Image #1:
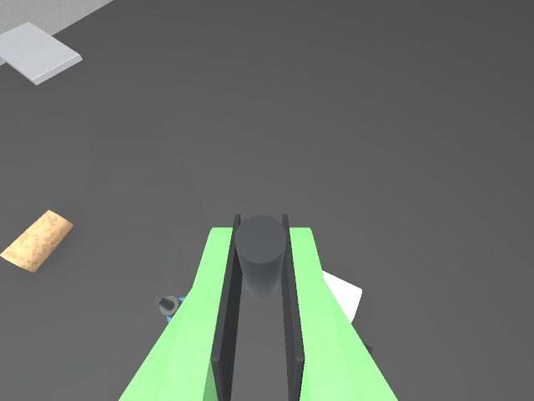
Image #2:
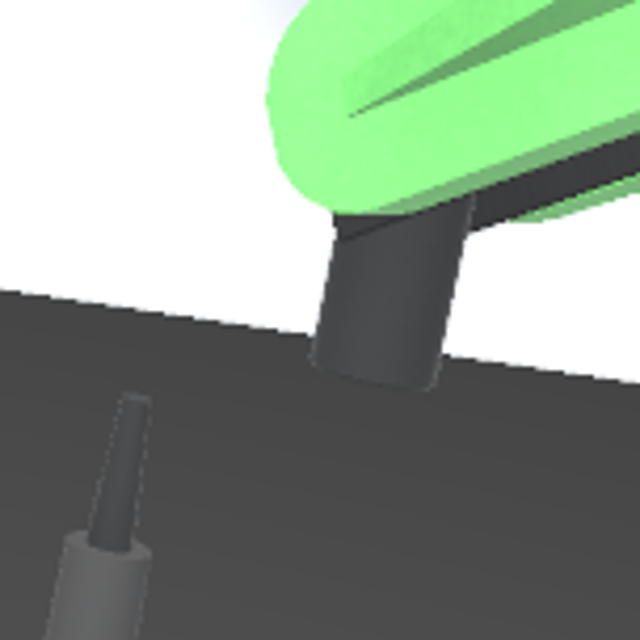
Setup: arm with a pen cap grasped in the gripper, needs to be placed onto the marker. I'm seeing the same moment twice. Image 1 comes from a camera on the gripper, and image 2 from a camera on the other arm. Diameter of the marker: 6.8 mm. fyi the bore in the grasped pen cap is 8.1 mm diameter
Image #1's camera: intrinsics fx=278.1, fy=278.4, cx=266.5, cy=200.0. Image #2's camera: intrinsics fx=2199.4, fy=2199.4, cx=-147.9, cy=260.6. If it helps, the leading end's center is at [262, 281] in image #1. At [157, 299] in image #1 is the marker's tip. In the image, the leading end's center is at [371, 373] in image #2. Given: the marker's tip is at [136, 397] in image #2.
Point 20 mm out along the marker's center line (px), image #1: [128, 282]
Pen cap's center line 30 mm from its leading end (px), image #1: [260, 246]
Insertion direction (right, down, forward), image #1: [0.00, 0.49, 0.87]
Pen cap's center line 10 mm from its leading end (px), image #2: [396, 253]
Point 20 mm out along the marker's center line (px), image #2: [189, 118]
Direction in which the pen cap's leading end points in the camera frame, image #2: [-0.16, 0.97, 0.17]
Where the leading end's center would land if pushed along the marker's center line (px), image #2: [370, 375]
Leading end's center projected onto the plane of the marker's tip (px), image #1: [262, 281]

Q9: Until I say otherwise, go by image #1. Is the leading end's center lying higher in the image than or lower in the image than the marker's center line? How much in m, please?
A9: Higher, 0.005 m

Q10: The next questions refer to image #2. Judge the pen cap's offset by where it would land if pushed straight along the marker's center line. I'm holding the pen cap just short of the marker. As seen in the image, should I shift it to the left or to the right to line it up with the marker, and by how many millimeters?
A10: To the left, 17 mm

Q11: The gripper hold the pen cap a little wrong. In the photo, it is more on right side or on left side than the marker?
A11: Right side
